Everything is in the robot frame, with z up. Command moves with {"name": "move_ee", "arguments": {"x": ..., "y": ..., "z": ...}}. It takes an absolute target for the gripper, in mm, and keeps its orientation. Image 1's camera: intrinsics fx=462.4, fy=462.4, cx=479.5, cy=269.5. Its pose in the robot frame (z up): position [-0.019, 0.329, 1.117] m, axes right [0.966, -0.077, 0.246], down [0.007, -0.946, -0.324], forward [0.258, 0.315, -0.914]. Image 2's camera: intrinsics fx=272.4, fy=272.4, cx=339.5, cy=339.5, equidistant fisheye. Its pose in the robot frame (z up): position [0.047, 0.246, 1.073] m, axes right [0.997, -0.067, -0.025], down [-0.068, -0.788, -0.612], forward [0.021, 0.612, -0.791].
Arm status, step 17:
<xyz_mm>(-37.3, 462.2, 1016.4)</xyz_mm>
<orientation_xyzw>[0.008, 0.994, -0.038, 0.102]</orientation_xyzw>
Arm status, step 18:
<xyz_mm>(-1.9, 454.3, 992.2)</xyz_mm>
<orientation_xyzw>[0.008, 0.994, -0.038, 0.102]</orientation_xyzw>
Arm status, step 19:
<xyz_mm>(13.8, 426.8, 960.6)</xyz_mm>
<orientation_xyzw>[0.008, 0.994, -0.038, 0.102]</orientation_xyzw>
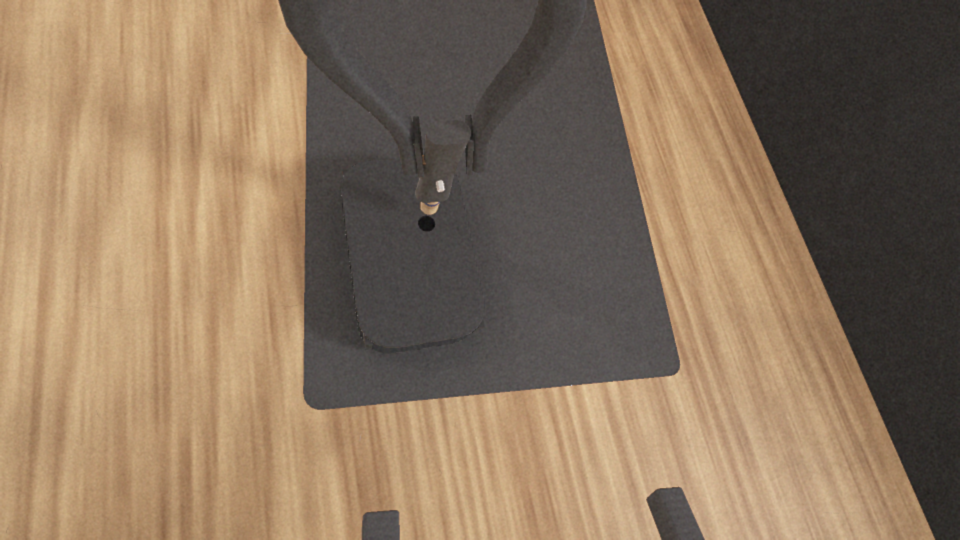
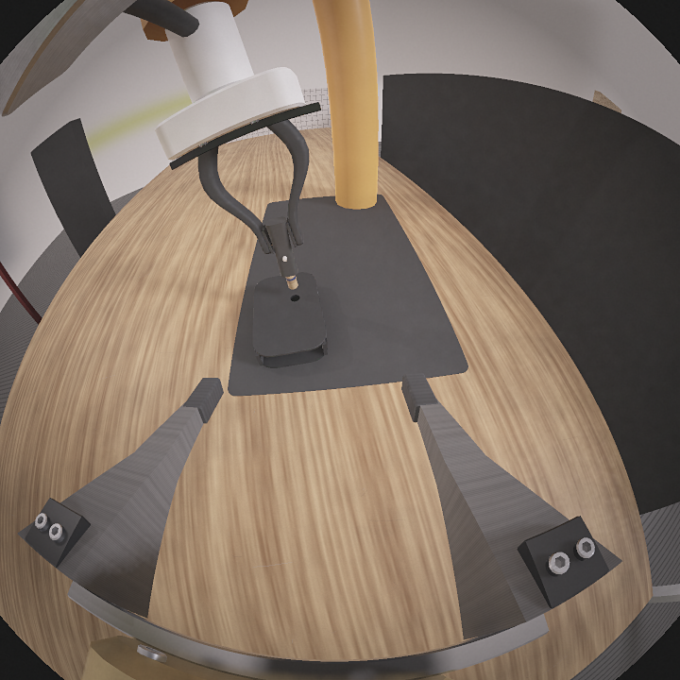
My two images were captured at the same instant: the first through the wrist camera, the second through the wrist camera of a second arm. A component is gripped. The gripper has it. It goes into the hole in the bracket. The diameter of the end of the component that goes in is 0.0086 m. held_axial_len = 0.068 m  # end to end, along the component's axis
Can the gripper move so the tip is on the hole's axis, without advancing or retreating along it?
{"name": "move_ee", "arguments": {"x": 14.0, "y": 422.8, "z": 960.6}}
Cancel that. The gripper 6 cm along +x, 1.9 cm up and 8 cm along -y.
{"name": "move_ee", "arguments": {"x": 73.8, "y": 346.8, "z": 979.6}}
